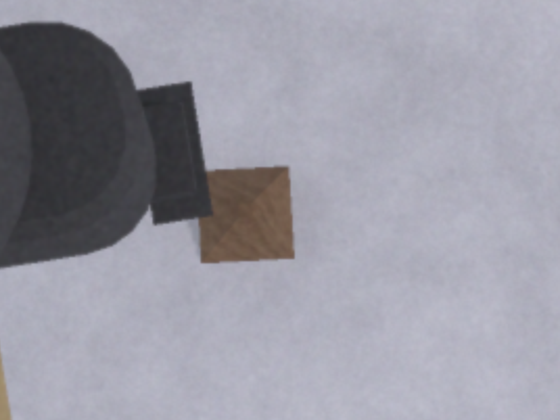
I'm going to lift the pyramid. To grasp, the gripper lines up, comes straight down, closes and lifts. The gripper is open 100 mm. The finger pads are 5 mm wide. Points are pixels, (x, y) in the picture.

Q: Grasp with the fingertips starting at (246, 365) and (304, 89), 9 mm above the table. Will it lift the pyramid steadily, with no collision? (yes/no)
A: no
